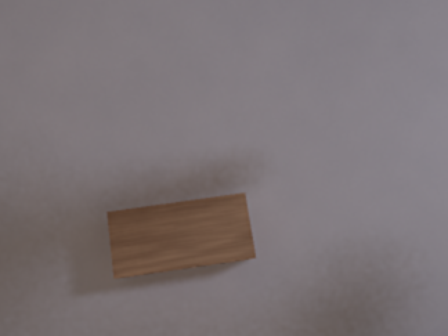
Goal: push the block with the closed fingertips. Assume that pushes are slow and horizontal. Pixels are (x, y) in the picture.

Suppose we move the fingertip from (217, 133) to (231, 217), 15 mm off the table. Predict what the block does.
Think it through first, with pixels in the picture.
In the picture, it goes mostly down.
The center of mass is at (181, 236).
The push's line passes right of the center of mass.
Pushing down, right of the center of mass, turns it clockwise.
Answer: It slides, and turns clockwise by about 20° (seen from above).
